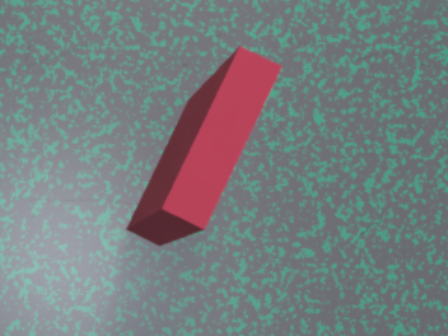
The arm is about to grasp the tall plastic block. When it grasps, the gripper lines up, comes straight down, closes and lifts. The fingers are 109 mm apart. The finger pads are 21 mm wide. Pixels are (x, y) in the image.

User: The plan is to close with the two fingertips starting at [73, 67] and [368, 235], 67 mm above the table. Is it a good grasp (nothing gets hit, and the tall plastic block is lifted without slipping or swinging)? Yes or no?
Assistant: Yes
